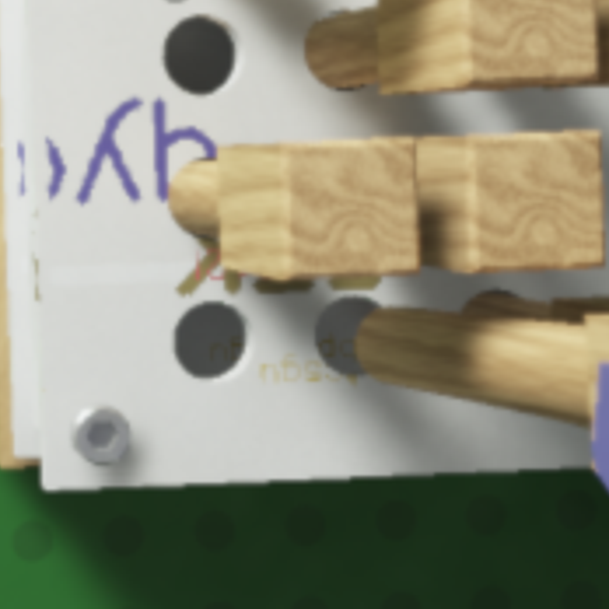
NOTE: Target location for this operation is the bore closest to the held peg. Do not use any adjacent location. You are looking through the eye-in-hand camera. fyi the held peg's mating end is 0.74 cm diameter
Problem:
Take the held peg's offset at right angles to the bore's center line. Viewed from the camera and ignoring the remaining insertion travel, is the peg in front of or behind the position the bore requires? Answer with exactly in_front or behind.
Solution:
in_front

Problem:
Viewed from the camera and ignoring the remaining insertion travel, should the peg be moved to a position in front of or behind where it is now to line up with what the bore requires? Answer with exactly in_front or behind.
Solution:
behind

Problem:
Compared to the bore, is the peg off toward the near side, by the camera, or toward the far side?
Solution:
Toward the near side, 1 mm.

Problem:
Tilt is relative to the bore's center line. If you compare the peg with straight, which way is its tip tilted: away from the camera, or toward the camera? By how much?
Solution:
Toward the camera, 4 degrees

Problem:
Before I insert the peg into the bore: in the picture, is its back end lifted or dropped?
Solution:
Lifted

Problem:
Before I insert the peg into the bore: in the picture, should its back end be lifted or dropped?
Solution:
Dropped

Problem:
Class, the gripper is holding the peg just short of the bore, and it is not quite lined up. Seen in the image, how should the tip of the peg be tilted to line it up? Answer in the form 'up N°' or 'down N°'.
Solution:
up 3°
